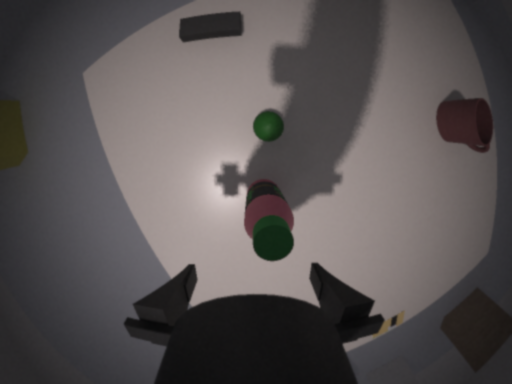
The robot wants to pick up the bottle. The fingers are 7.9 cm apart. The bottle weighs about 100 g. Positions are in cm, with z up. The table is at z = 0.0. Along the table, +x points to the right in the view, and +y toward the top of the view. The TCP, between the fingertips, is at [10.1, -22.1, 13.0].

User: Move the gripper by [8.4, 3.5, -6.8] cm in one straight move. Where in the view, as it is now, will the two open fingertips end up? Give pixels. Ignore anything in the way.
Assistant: [299, 196] and [371, 195]

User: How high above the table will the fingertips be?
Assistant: 6.2 cm

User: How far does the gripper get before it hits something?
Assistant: About 5.2 cm

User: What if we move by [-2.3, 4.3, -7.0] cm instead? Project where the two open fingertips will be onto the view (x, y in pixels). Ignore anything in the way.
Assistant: [186, 188] and [270, 187]

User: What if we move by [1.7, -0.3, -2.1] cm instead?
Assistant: [223, 261] and [323, 257]

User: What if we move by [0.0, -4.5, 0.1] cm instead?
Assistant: [204, 316] and [302, 314]

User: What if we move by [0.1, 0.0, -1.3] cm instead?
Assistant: [202, 261] and [307, 260]
